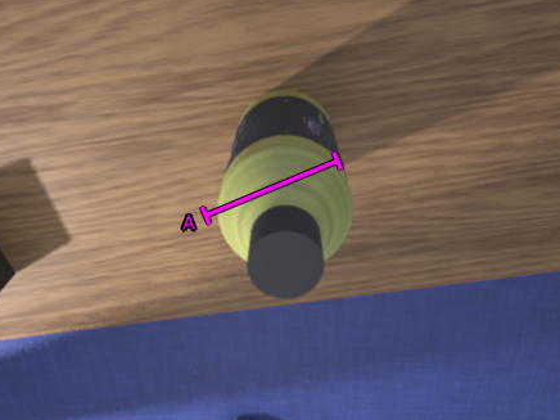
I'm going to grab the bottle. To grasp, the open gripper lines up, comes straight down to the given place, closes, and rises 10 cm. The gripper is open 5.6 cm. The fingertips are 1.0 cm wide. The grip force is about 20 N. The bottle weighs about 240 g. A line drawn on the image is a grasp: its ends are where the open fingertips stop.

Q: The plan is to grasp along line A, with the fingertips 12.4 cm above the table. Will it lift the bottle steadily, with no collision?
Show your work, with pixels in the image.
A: Open fingertips: (205, 215) and (337, 160)
Way in: clear.
The fingers overlap it by 2.9 cm from their tips.
They meet a corner or a slope.
That's too steep for friction to hold.
Answer: No.
